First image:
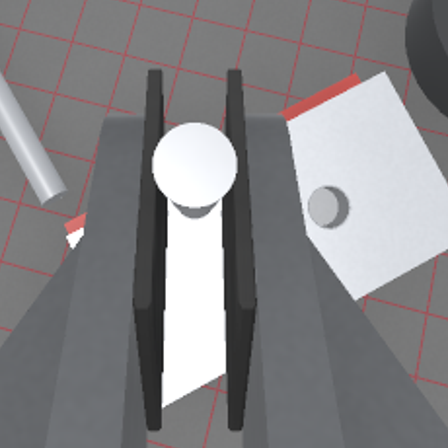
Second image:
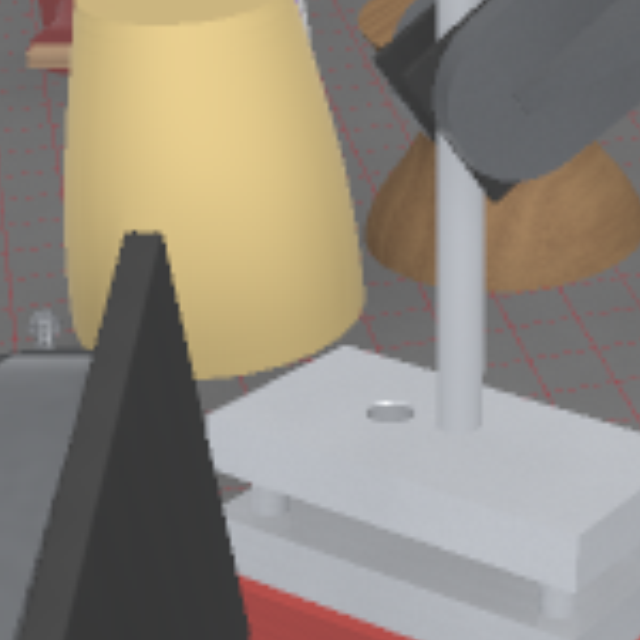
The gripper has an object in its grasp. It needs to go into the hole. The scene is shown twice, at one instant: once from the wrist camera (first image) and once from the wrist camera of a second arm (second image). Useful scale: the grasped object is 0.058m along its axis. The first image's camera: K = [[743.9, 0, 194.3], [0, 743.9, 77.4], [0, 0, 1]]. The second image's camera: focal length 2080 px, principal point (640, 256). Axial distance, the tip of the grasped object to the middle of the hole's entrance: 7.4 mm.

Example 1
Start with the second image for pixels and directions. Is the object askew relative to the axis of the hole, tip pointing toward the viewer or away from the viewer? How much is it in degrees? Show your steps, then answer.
If it were straight, the object would be seen about 65° from end-on
It's seen about 62° from end-on
Its back end leans 65 - 62 = 3° toward the viewer, so its tip points away from the viewer
So: Away, 3°

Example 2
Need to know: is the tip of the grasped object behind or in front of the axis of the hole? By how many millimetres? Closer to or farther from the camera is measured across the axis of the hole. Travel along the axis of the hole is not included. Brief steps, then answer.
The second image: tip at (459, 423), hole at (390, 411)
The first image: tip at (194, 199), hole at (329, 207)
Let g be the gap along the axis, d the offset away from the second image's camera, and s the offset to the right in the second image
s ≈ 8.5 mm
In the second image it looks -1.4 mm out along the axis: 0.91 g + 0.42 d - 0.01 s = -1.4
In the first image it looks -18.6 mm out along the axis: 0.21 g + 0.89 d - 0.4 s = -18.6
Solving: g = 7.2 mm, d = -18.8 mm
So: In front, 18.8 mm

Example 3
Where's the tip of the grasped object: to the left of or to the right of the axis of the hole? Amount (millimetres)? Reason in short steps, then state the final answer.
Tip at (459, 423), hole at (390, 411)
Gap along the axis ≈ 7.4 mm
Pushed straight in, it lands at (458, 479)
Its miss has a component of 69.1 px to the right
Scale that way ≈ 8.15 px/mm
Offset = 69.1 / 8.15 = 8.5 mm
So: Right, 8.5 mm
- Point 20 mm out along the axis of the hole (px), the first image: (364, 209)
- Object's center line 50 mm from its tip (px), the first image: (194, 173)
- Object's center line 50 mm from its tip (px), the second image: (461, 16)
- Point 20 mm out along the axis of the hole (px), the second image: (392, 265)
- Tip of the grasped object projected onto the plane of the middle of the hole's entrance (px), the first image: (192, 199)

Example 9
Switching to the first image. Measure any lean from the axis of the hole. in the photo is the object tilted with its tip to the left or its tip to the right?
right
